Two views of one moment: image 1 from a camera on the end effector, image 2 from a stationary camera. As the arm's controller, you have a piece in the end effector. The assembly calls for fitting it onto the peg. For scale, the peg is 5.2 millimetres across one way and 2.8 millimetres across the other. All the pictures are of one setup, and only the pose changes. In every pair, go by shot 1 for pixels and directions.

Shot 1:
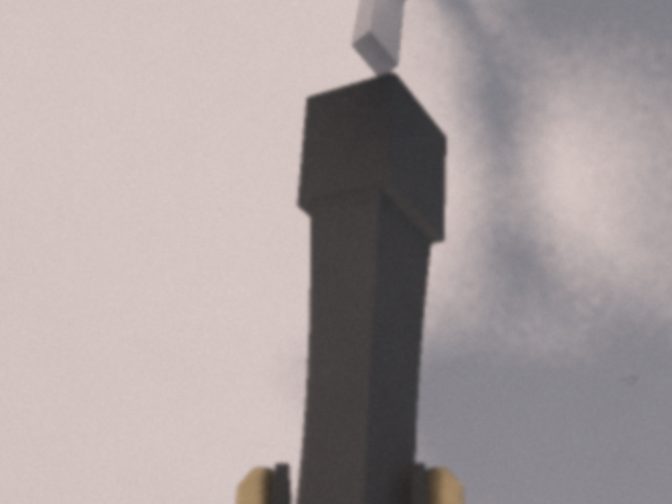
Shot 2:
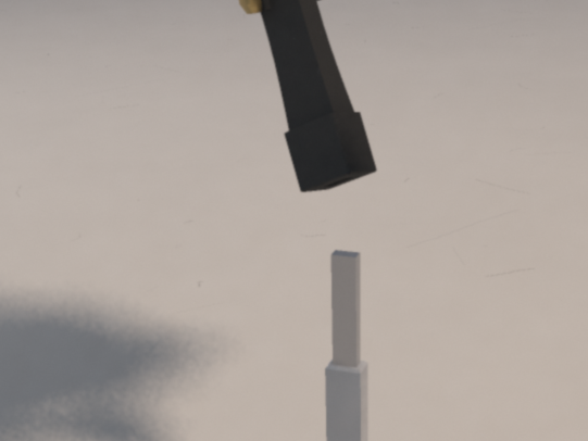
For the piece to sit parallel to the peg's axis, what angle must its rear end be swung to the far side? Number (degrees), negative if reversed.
-29
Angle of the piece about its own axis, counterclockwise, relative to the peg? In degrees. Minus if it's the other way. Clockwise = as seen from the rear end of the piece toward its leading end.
-13
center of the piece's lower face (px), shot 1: (378, 116)
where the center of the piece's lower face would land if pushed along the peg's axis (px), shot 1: (385, 57)

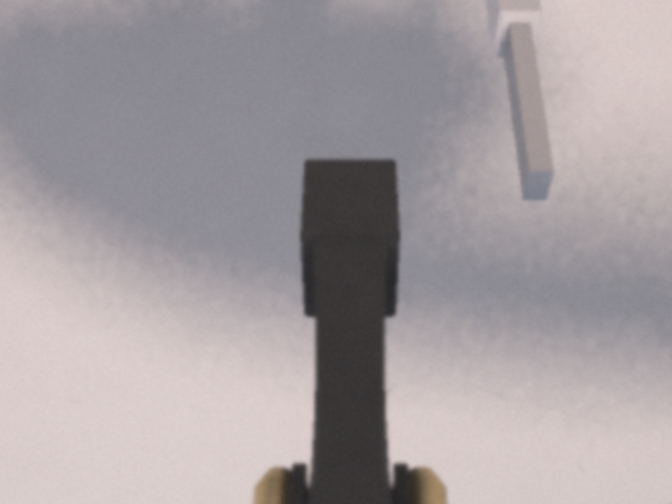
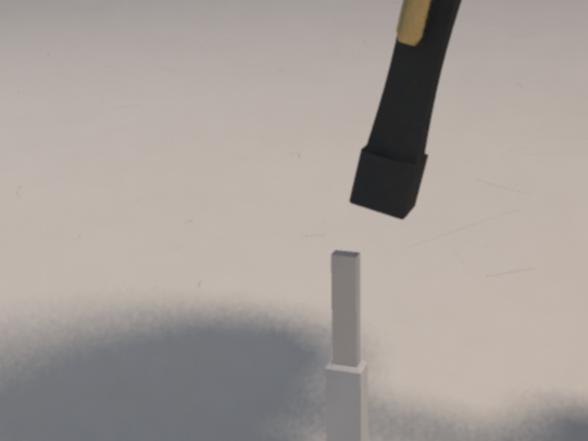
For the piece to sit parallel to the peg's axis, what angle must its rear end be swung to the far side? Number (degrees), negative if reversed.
13
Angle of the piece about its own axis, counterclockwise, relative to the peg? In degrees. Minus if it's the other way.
0
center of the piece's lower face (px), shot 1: (350, 202)
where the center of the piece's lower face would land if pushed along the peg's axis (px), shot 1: (349, 180)

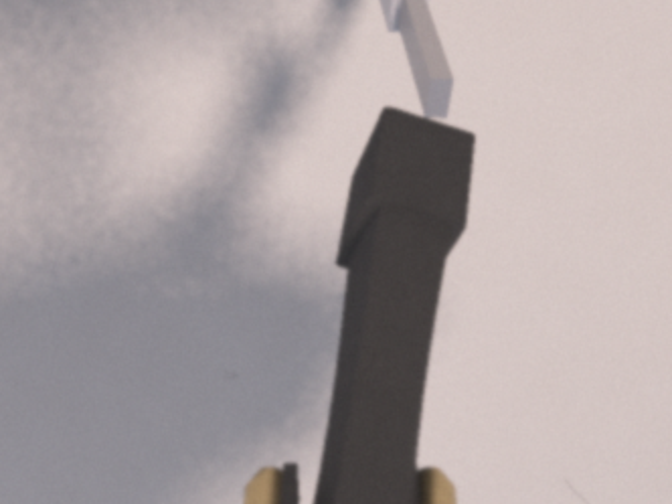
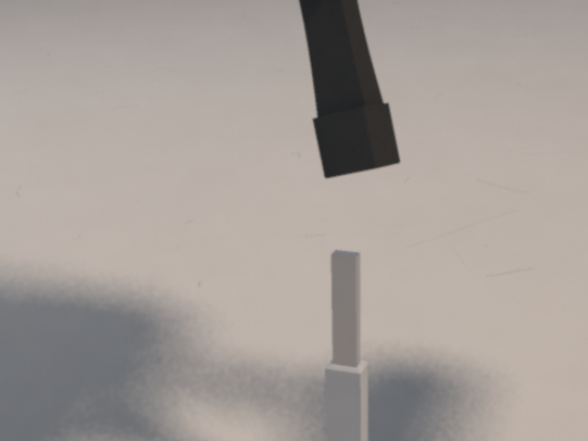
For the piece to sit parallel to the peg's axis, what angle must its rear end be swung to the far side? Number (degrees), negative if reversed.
-10
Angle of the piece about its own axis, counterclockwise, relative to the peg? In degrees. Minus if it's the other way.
-12
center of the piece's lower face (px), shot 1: (411, 156)
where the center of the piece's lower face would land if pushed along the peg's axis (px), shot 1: (392, 83)
